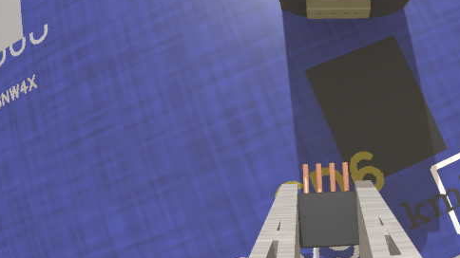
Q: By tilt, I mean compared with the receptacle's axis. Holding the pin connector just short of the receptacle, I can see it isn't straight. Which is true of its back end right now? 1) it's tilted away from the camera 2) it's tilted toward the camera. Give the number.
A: 2

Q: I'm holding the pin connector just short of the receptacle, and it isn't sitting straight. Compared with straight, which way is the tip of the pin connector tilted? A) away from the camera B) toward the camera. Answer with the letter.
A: A

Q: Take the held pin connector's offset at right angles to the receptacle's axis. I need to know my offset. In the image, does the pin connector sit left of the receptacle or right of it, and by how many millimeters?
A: Left of it, 4.5 mm

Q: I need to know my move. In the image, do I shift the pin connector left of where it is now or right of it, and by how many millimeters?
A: Right of it, 4.5 mm

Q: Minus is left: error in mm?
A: -4.5 mm

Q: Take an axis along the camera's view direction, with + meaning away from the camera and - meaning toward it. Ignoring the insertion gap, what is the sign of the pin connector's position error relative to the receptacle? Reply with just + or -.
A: +

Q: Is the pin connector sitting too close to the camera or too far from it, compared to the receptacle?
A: Too far

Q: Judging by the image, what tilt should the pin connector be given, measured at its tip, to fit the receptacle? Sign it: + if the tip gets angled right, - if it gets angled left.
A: 2°
